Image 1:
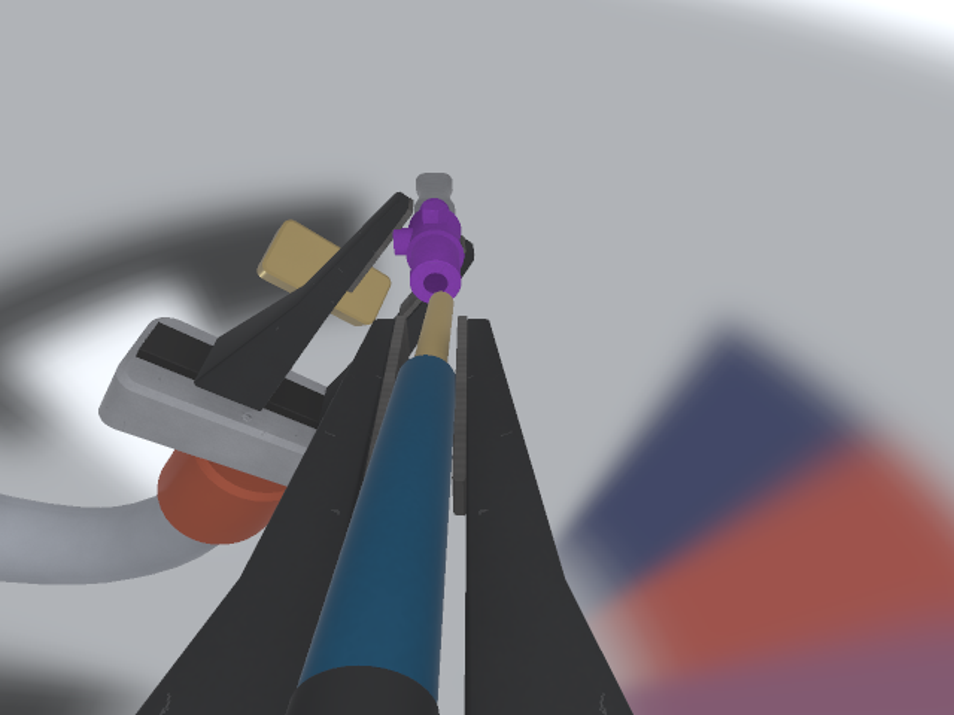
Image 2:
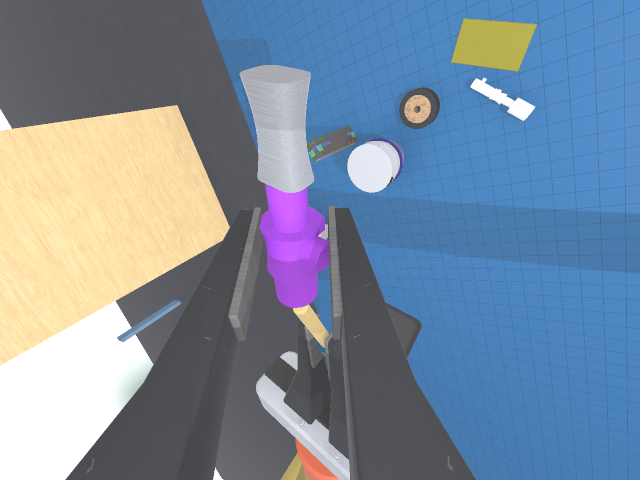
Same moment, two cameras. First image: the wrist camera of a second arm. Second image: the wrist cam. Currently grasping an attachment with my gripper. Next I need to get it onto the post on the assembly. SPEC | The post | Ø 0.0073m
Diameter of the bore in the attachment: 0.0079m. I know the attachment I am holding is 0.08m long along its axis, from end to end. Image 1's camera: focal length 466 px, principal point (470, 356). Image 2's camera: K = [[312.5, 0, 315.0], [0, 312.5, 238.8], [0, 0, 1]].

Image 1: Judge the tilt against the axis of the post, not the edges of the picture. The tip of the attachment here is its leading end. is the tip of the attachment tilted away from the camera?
yes
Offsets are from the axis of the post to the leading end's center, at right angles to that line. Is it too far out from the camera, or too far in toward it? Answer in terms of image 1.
Too far in toward the camera, 1 mm.
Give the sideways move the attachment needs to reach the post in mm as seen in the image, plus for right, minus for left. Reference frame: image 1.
+3 mm
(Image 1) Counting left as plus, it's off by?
3 mm
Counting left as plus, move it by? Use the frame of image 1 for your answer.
-3 mm
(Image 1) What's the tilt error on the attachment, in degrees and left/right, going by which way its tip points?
8° right
